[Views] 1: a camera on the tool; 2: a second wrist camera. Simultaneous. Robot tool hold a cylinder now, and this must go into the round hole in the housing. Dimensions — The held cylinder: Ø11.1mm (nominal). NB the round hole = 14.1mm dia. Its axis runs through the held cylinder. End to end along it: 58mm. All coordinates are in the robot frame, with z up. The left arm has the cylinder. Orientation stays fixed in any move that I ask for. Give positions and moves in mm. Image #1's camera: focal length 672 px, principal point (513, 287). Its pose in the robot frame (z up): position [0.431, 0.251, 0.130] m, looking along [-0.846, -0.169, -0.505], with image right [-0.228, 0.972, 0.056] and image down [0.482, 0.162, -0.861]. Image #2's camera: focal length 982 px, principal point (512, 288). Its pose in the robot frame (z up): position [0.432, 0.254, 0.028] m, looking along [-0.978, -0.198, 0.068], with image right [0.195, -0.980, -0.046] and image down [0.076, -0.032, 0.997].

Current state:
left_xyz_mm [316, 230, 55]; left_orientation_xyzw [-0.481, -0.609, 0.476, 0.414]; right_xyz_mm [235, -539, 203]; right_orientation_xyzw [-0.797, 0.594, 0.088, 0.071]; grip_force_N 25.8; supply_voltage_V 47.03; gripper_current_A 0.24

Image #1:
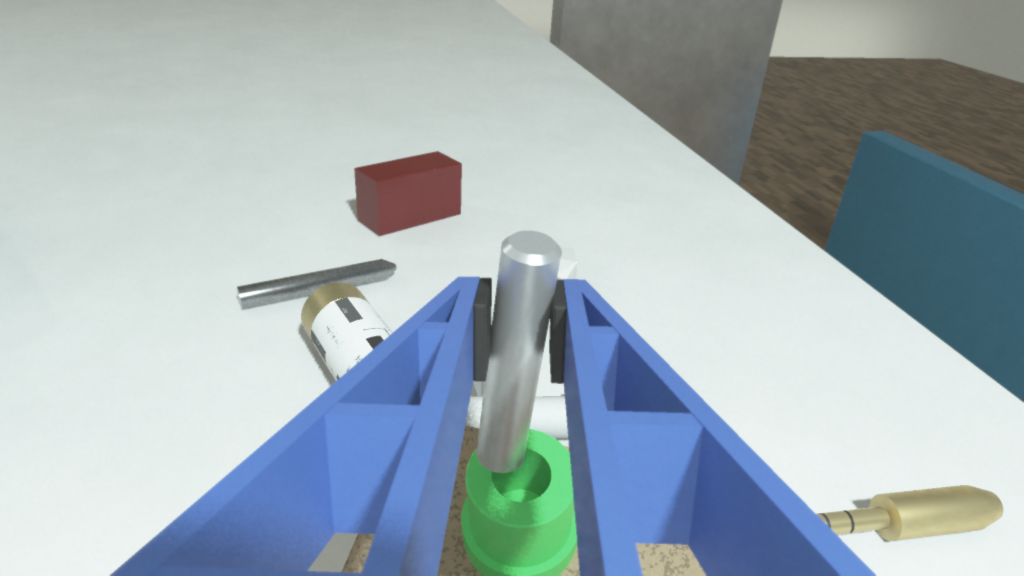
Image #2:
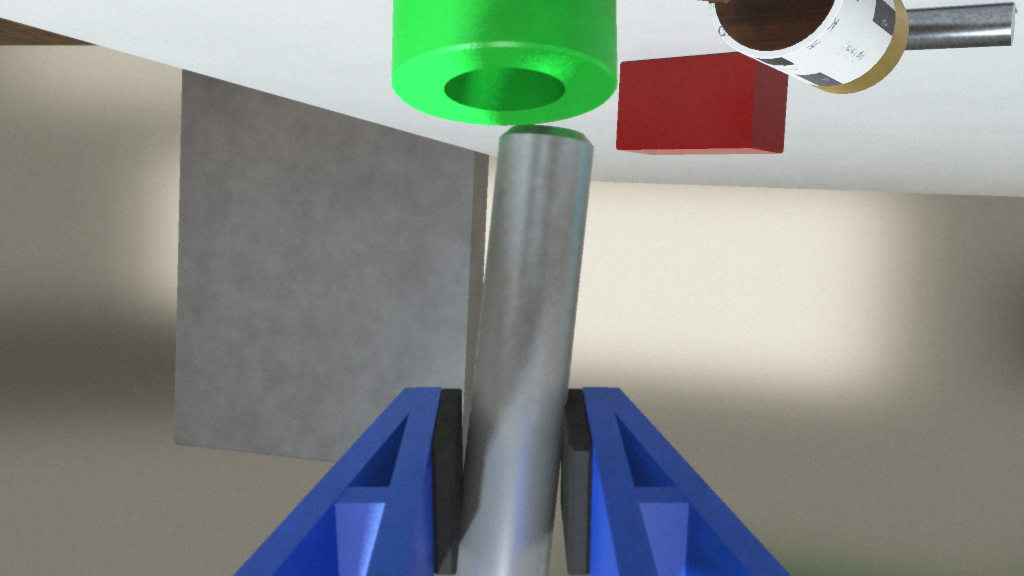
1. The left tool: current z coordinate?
55 mm

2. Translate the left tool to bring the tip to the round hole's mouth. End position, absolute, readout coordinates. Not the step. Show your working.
Now at [316, 230, 55]
Move by [-1, 5, -4]
x: 316 - 1 = 315
y: 230 + 5 = 235
z: 55 - 4 = 51
Answer: [315, 235, 51]

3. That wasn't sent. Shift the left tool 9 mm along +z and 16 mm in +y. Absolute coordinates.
[316, 246, 64]
